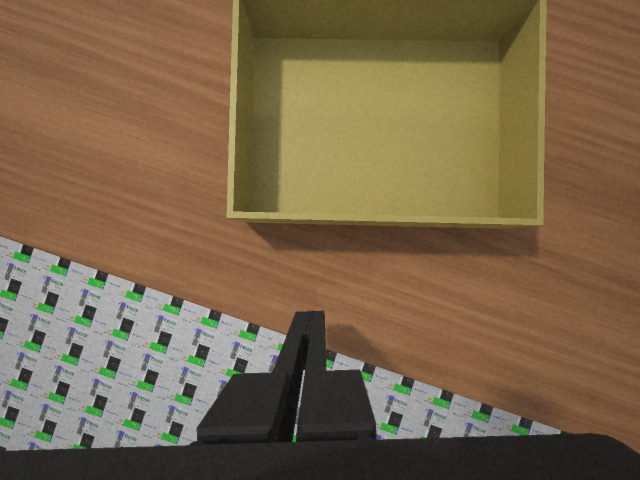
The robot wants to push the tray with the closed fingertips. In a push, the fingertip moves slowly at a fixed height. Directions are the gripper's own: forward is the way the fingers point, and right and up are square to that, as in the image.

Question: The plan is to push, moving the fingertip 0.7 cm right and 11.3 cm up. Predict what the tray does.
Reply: It slides, and turns clockwise by about 15° (seen from above).

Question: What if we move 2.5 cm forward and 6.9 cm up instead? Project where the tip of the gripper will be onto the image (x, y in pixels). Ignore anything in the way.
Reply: (308, 222)

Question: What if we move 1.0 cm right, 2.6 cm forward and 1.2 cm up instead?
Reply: (325, 296)
